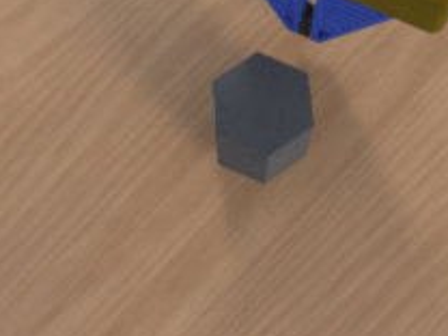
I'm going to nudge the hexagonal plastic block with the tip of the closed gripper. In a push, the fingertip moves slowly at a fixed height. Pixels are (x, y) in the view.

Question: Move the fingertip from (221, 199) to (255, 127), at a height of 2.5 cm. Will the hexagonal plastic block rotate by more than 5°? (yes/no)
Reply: no

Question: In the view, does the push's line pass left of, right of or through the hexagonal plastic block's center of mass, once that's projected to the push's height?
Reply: Through it

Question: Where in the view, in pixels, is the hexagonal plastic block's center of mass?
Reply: (261, 120)

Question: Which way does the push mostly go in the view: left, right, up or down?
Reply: up
